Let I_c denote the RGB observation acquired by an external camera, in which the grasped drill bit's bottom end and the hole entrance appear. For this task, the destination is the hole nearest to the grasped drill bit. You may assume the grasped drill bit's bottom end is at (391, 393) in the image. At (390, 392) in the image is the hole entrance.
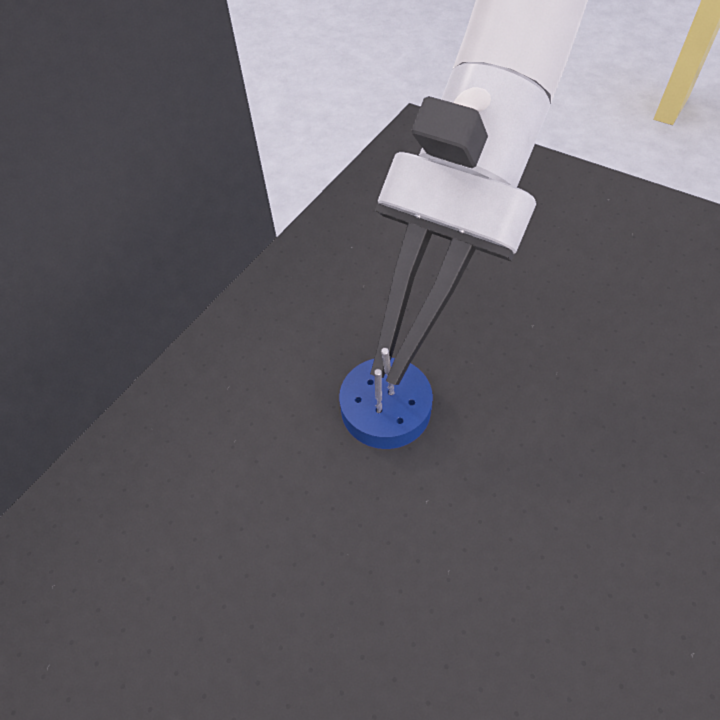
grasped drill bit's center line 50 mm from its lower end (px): (387, 366)
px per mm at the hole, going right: 1.2
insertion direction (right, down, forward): [0.04, 0.57, 0.82]
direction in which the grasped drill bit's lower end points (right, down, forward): [0.11, 0.46, 0.88]
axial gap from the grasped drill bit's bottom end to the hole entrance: 0 mm
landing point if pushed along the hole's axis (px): (391, 393)
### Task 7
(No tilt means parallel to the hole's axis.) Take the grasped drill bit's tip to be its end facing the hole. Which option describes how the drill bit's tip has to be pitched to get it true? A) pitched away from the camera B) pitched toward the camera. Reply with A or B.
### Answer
B
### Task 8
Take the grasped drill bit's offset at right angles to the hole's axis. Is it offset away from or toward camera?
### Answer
Toward
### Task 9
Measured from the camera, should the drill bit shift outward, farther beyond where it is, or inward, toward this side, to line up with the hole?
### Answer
Outward
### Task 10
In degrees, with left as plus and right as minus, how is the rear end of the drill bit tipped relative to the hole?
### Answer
+3.8°
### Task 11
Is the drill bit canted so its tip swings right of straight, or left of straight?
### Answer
Right
